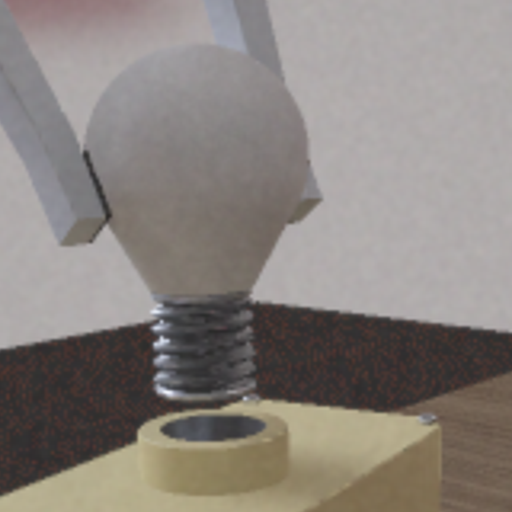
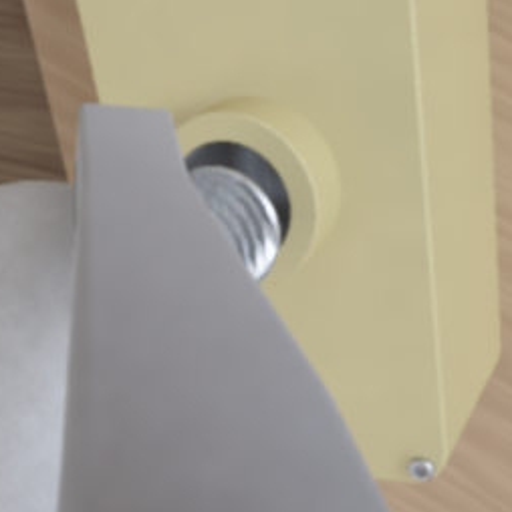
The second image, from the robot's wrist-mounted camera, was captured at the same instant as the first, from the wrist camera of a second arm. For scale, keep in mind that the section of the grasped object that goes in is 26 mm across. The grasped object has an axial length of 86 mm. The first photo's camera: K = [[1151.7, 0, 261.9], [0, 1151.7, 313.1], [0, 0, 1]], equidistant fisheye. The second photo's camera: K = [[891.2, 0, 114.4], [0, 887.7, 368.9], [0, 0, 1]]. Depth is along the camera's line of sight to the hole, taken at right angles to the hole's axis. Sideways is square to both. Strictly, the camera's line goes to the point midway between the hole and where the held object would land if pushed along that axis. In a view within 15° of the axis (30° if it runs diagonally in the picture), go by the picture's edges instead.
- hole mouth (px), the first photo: (213, 427)
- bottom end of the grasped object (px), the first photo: (205, 390)
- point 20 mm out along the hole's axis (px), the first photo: (209, 348)
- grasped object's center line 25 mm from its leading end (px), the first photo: (201, 291)
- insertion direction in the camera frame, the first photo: [0.03, 0.99, 0.16]
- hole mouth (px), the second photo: (228, 206)
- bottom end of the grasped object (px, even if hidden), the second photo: (221, 227)
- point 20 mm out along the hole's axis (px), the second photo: (180, 243)
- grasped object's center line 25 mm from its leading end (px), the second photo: (156, 279)
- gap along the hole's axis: 8.9 mm
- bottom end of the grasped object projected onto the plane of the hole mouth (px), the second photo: (241, 211)
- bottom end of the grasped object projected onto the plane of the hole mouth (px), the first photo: (207, 424)
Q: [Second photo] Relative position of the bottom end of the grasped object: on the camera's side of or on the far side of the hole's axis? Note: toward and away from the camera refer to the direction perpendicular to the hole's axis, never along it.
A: camera's side
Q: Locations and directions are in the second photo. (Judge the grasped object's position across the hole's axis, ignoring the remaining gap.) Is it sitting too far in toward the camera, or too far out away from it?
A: Too far in toward the camera
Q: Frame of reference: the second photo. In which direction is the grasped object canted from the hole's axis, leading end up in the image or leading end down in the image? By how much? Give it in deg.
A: 0°
